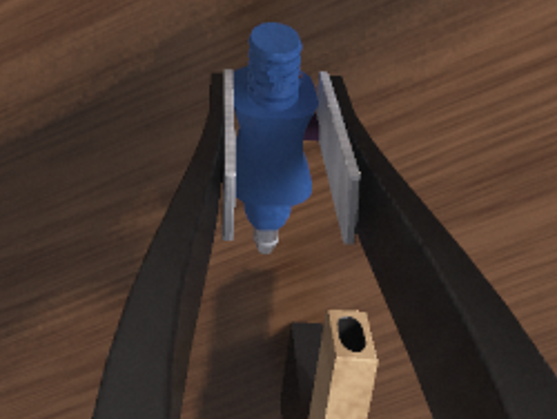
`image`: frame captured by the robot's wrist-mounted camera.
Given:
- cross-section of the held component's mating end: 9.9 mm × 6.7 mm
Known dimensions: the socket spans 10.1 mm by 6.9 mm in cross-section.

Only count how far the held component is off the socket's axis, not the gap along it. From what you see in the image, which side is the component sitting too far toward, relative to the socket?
The left

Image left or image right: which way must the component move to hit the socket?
Image right

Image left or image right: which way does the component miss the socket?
Image left

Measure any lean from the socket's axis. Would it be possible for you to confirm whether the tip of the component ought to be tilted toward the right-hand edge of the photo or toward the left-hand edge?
It ought to be tilted toward the left-hand edge.

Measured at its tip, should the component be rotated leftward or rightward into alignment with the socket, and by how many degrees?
Leftward, 3°
